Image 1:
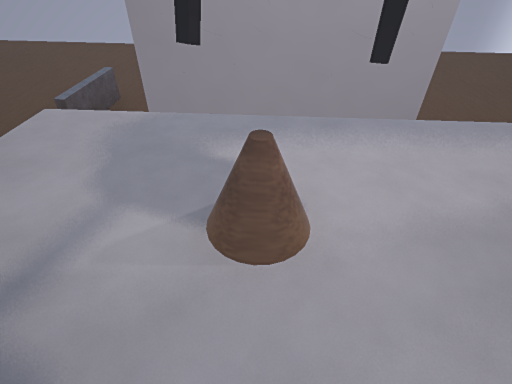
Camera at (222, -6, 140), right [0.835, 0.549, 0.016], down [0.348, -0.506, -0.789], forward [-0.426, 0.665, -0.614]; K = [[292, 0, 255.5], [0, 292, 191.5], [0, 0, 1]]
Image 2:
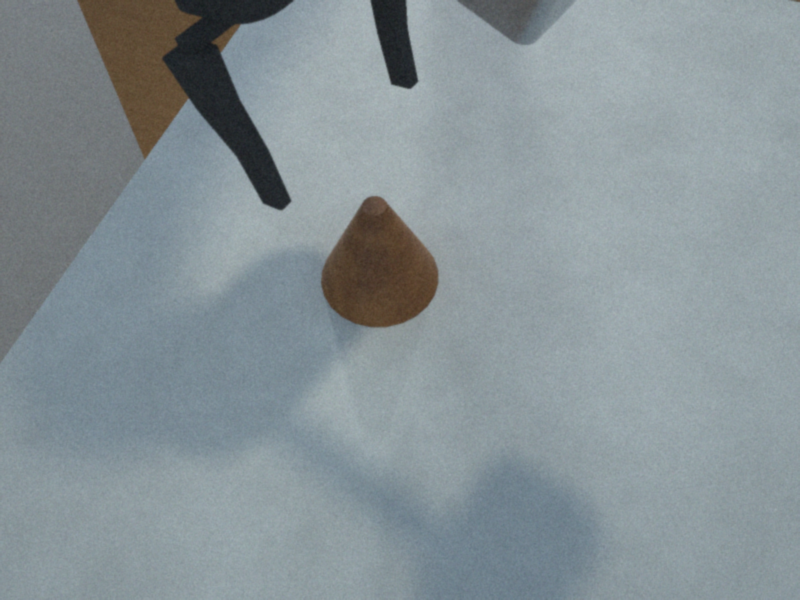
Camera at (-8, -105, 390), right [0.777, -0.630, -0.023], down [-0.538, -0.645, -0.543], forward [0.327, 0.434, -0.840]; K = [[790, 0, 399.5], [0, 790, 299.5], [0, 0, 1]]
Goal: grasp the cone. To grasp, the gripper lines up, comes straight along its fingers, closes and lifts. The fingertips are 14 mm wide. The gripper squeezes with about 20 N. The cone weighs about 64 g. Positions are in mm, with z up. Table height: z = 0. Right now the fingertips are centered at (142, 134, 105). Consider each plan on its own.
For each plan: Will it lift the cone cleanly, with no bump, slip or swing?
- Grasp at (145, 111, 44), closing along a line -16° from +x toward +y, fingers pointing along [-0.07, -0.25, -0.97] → Yes.
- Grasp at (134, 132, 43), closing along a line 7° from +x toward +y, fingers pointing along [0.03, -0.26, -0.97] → No.
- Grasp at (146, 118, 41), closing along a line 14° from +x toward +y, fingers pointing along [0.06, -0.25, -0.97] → Yes.
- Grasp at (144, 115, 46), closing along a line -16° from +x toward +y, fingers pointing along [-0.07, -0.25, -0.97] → Yes.
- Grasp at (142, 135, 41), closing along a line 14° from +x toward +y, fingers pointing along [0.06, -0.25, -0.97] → No.
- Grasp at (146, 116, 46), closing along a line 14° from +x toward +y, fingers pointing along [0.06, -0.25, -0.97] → Yes.
